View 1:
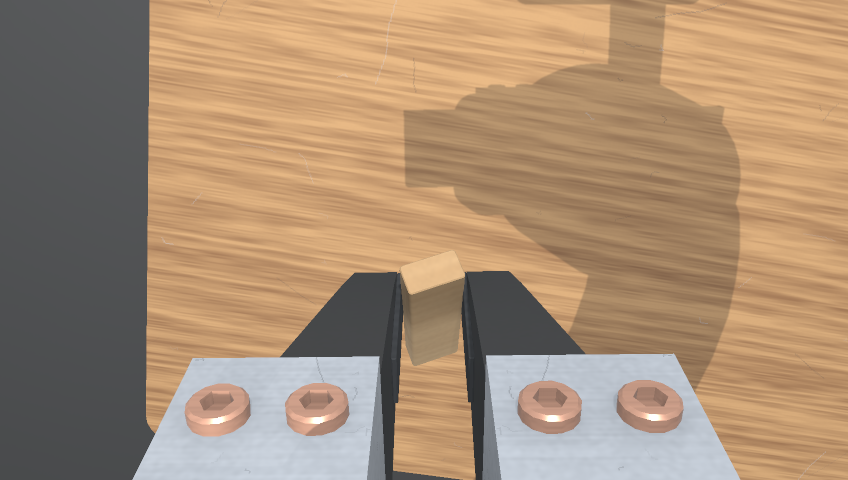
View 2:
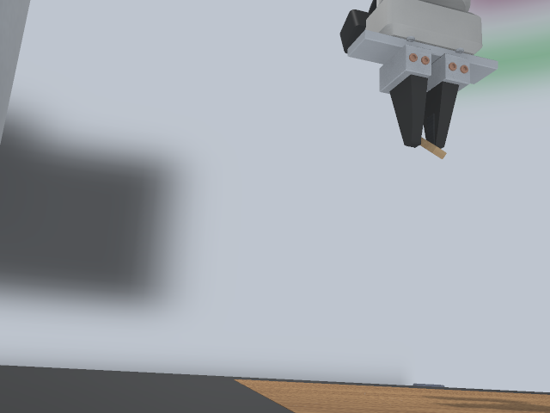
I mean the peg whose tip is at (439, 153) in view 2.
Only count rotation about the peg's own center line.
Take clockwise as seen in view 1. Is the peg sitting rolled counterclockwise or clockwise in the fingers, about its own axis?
counterclockwise

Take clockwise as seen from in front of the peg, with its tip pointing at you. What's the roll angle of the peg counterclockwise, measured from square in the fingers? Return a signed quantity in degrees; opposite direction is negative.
-19
